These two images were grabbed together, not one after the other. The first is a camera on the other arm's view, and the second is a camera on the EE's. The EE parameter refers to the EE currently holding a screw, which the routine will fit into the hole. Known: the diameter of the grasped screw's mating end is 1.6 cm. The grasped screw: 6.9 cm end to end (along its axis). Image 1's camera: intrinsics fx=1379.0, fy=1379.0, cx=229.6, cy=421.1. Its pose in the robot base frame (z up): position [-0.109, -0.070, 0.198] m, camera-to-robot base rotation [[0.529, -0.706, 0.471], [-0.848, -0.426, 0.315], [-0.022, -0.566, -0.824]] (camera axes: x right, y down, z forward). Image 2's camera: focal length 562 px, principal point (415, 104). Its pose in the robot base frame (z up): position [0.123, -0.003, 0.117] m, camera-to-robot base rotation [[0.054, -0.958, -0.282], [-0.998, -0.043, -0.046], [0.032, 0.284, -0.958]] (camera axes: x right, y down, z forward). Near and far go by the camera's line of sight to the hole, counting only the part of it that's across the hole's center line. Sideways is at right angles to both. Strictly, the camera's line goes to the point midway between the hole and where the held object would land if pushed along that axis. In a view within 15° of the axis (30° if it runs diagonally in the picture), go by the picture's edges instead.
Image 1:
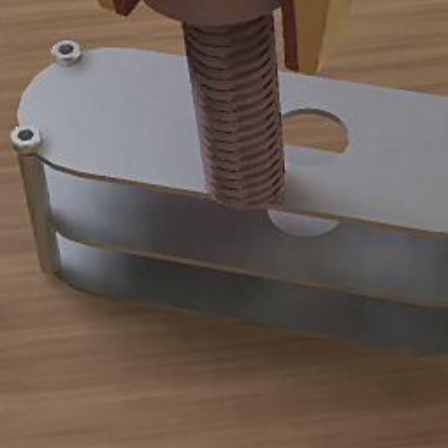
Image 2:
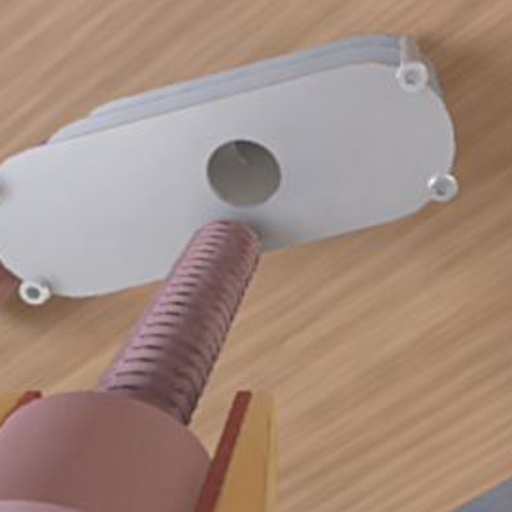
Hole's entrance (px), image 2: (243, 174)
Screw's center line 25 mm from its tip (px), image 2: (185, 325)
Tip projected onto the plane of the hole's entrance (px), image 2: (228, 244)
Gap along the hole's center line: 0.7 mm
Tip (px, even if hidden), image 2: (227, 246)
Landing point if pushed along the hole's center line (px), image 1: (245, 183)
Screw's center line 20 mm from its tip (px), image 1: (237, 107)
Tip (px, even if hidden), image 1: (245, 181)
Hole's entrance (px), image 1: (308, 136)
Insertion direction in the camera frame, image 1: [0.02, 0.57, 0.82]

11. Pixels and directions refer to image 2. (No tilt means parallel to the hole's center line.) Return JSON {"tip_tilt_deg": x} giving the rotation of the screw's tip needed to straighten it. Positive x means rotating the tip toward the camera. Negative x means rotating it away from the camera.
{"tip_tilt_deg": -4}

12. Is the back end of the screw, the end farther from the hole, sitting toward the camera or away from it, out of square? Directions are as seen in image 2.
Away from it
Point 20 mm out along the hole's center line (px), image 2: (215, 218)
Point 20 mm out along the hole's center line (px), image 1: (311, 58)

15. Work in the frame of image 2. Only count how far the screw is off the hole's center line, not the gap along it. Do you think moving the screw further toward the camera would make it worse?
No

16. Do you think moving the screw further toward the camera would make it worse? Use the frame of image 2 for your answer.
No
